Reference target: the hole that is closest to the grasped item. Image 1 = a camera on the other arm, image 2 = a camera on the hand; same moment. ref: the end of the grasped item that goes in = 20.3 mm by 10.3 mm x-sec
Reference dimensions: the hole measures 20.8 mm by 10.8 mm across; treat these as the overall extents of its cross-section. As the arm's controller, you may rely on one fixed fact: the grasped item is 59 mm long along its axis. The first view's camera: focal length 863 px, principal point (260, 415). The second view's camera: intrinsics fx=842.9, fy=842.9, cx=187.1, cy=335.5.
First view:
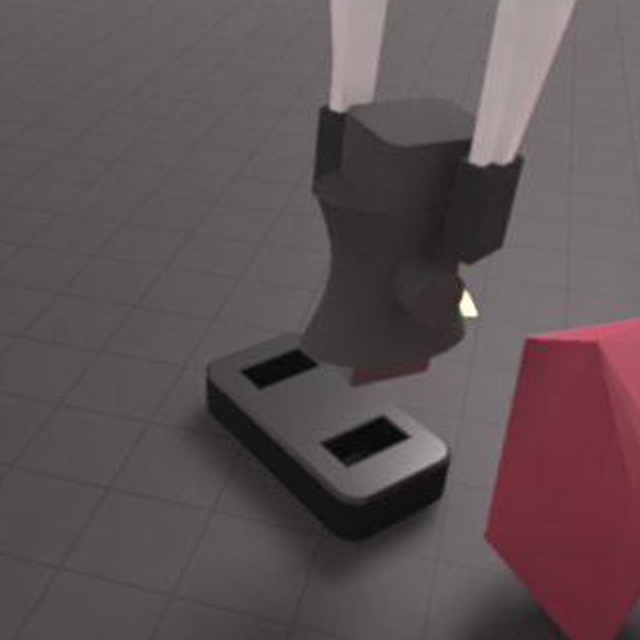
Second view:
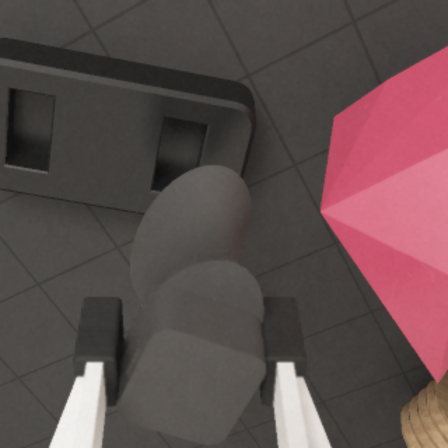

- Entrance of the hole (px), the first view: (365, 439)
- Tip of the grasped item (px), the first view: (379, 367)
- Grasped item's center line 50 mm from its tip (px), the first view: (412, 163)
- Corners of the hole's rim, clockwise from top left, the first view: (320, 442), (382, 414), (410, 436), (347, 466)
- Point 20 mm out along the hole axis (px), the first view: (373, 377)
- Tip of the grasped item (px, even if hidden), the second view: (189, 222)
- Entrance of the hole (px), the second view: (179, 159)
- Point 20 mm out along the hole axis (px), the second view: (176, 199)
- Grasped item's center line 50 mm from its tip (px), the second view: (189, 359)
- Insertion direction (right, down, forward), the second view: [0.03, -0.63, 0.77]
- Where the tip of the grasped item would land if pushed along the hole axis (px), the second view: (192, 168)
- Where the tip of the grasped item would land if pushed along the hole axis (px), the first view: (369, 450)
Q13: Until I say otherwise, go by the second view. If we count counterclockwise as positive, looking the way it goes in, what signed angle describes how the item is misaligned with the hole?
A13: -12°
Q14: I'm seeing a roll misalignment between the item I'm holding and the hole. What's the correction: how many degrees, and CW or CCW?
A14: 12° CCW
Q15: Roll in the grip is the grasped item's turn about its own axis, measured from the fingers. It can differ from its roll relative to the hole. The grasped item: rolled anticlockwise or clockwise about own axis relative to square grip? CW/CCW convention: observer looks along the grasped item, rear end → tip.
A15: Clockwise
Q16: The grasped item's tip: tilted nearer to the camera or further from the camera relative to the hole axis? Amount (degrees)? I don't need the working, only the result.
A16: Further, 1°
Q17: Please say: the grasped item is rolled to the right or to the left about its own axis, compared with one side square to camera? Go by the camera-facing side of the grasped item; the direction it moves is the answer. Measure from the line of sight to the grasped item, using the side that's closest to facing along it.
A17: Right
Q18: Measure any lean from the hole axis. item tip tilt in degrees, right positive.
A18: -2
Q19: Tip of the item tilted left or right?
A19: Left
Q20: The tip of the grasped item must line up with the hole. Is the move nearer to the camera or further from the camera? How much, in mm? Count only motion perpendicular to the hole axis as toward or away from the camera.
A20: Nearer, 2.5 mm
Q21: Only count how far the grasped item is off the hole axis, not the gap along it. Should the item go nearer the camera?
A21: Yes
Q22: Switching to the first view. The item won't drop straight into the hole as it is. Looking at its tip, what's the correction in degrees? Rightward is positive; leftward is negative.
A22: +2°
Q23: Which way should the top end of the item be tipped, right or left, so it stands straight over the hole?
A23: It should be tipped left.
